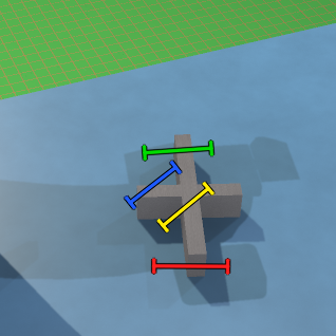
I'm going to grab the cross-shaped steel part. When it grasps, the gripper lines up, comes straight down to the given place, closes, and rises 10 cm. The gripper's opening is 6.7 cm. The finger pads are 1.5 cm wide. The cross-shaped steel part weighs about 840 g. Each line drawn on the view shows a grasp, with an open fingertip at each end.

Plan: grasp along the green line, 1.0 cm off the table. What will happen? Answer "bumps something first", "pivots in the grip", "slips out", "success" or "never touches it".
pivots in the grip
